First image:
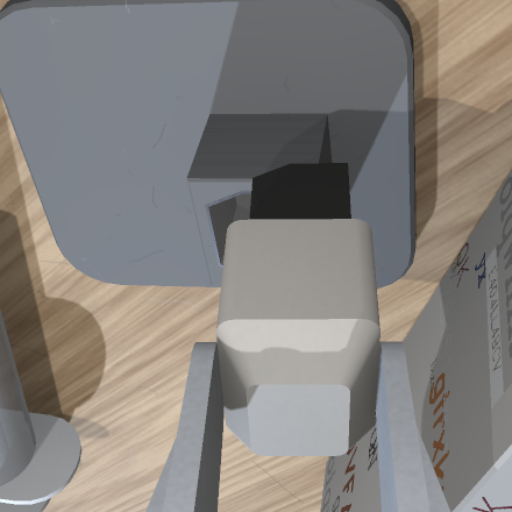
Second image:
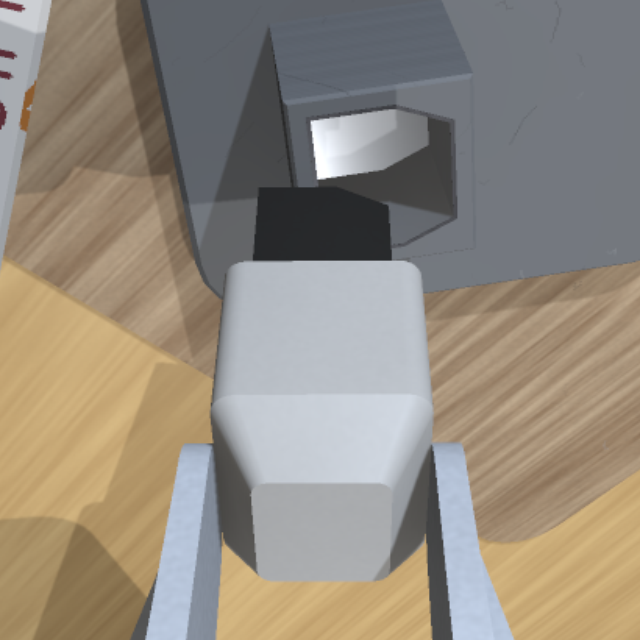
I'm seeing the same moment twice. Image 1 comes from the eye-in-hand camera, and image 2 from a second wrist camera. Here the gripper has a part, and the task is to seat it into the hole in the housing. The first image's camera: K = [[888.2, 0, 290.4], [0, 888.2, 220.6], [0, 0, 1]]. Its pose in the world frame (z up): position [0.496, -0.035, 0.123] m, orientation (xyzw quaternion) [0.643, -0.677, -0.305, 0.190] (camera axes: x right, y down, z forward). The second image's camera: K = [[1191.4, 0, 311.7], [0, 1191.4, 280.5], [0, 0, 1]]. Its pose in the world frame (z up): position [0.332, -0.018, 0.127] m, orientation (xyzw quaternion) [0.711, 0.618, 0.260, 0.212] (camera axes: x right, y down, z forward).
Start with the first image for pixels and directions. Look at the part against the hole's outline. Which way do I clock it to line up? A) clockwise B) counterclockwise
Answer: B

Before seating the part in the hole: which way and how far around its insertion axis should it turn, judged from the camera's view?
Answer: counterclockwise 4.6°

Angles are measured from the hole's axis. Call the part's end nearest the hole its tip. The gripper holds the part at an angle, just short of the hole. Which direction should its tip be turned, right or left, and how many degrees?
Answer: Right, 6.6 degrees

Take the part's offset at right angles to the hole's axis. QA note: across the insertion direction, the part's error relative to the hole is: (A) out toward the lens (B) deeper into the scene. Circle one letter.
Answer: A

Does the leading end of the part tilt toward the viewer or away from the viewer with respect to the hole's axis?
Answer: Away
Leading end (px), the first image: (300, 207)
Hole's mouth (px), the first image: (259, 236)
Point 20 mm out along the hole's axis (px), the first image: (236, 333)
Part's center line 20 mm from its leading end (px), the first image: (299, 304)
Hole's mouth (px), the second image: (385, 180)
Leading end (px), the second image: (325, 247)
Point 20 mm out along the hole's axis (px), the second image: (418, 300)
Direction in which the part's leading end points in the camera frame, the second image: [0.01, -0.65, 0.76]
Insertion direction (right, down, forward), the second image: [-0.11, -0.62, 0.77]
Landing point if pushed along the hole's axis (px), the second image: (323, 242)
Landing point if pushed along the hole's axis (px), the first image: (301, 203)
